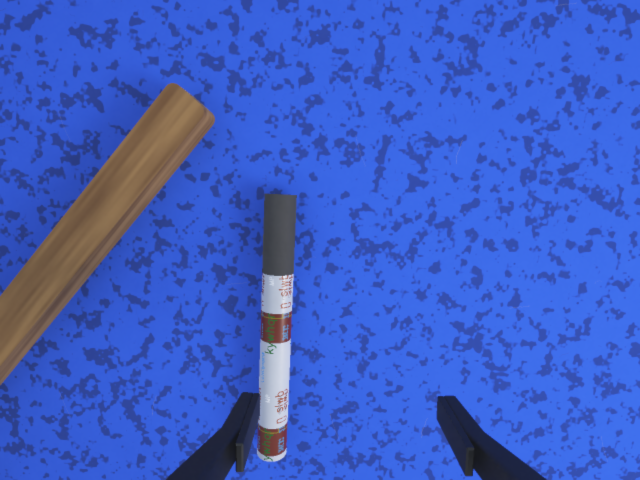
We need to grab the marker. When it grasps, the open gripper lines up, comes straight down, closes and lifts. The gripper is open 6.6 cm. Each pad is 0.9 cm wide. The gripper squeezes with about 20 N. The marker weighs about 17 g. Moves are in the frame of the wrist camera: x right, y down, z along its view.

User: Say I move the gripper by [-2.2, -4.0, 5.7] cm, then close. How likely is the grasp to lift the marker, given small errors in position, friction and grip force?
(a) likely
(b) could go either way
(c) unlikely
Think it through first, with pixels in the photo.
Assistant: Open fingertips: [235, 280] and [360, 282]
Their height above the table: 0.4 cm
Way in: clear.
The fingers overlap it by 1.2 cm from their tips.
Width at the pads: 1.6 cm
Once gripped, the pads press on it head-on.
Weight: about 17 g
Center of mass: [276, 327], 2.4 cm horizontally from the middle of where it's gripped
The pads can hold that.
Answer: a
